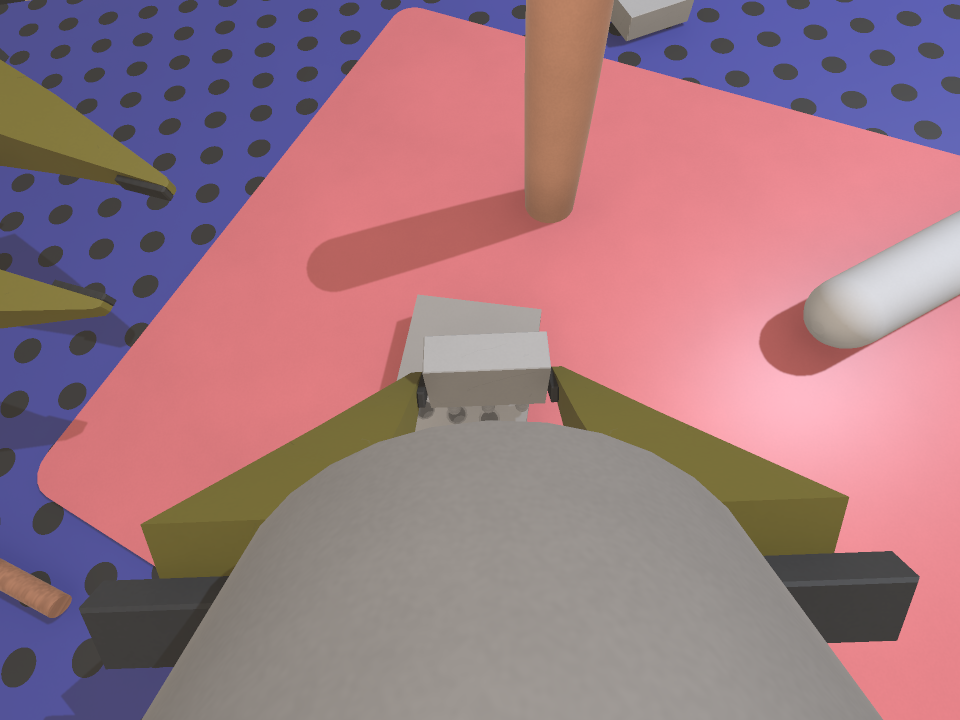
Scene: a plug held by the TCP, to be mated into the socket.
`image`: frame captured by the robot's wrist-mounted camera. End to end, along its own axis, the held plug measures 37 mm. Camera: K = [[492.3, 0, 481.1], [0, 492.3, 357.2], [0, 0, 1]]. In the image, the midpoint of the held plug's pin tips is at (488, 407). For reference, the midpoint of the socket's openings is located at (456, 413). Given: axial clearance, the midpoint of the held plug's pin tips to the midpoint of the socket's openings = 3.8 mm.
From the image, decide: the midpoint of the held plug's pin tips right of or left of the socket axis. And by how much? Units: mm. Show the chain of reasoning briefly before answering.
Lower end at (488, 407), socket at (456, 413)
Gap along the axis ≈ 3.8 mm
Pushed straight in, it lands at (488, 410)
Its miss has a component of 31.7 px right
Scale that way ≈ 2.76 px/mm
Offset = 31.7 / 2.76 = 11.5 mm
Final answer: Right, 11.5 mm
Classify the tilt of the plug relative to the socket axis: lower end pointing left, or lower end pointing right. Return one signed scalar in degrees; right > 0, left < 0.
-4
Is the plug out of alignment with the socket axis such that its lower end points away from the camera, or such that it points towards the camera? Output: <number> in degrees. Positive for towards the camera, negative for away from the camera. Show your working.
Lower end at (488, 407)
30 mm back along its center line: (486, 362)
If it were straight, that would be at (483, 379)
The difference has a component of 15.5 px away from the camera
At about 3.11 px/mm, that's 15.5 / 3.11 = 5.0 mm
Its tail end leans asin(5.0 / 30) = 10° that way, so its lower end points towards the camera
Final answer: 10
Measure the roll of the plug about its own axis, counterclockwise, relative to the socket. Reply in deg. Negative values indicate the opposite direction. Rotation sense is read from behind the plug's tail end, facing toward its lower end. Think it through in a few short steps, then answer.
Across its lower end, its midline runs from (448, 408) to (527, 405)
Matched to the socket, that would run from (449, 401) to (527, 412)
So it's rolled about 12° counterclockwise
Final answer: 12
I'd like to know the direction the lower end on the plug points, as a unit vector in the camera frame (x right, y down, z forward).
[0.03, 0.53, 0.84]
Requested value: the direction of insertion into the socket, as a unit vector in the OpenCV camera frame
[0.06, 0.37, 0.93]
